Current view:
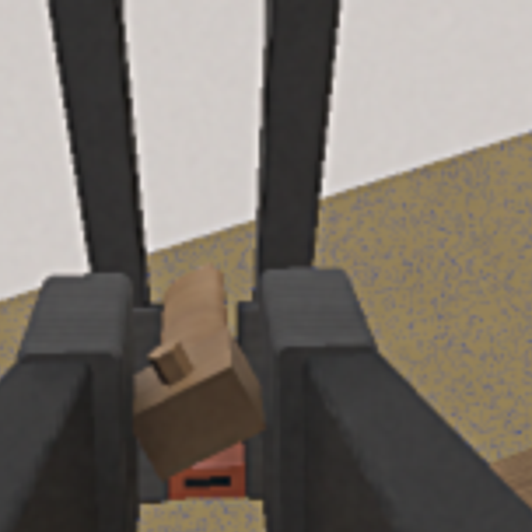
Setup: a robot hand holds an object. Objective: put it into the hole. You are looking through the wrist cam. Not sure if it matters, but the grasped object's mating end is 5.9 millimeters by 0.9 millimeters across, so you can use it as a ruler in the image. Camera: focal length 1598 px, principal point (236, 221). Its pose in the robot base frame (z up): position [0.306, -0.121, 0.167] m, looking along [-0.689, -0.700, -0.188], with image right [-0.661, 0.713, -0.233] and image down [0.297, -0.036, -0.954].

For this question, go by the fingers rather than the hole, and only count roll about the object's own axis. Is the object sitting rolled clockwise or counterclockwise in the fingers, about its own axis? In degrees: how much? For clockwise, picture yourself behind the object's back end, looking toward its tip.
Counterclockwise, 26.7°
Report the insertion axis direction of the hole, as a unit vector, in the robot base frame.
[-0.72, -0.70, 0.03]
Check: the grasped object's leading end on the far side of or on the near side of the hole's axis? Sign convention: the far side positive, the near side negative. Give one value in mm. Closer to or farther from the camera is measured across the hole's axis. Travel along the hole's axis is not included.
-28.7
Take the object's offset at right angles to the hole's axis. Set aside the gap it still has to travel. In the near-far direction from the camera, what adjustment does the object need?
Move it farther from the camera.
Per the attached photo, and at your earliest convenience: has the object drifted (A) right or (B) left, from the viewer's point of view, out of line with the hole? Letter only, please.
B
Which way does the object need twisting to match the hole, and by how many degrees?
Clockwise, 26.7°
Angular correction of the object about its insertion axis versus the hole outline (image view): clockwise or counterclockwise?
clockwise
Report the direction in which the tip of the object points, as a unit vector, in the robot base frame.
[-0.72, -0.70, 0.03]
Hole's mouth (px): (207, 482)
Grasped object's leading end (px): (193, 275)
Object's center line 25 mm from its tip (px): (194, 329)
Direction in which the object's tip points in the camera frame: [-0.03, -0.22, 0.98]
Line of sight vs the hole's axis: 21.7°
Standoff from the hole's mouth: 0.2 mm
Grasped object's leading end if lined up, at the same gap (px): (207, 482)
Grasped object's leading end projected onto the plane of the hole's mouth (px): (193, 274)
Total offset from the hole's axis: 28.7 mm
